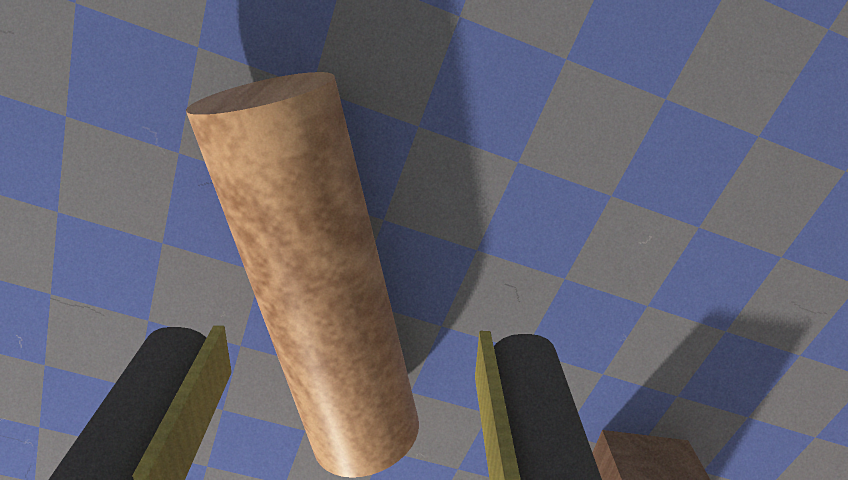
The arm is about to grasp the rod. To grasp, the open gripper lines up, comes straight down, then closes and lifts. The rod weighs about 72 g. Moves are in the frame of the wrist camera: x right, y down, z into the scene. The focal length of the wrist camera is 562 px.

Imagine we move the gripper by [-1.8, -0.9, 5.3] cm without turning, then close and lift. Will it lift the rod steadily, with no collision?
Yes.

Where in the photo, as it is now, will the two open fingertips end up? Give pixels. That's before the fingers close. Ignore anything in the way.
[230, 284] and [399, 287]

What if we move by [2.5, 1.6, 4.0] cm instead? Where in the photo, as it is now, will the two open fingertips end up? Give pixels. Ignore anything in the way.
[375, 379] and [557, 383]

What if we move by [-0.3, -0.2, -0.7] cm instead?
[198, 346] and [464, 351]

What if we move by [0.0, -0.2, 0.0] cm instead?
[228, 339] and [476, 343]

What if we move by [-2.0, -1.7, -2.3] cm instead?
[48, 268] and [361, 276]
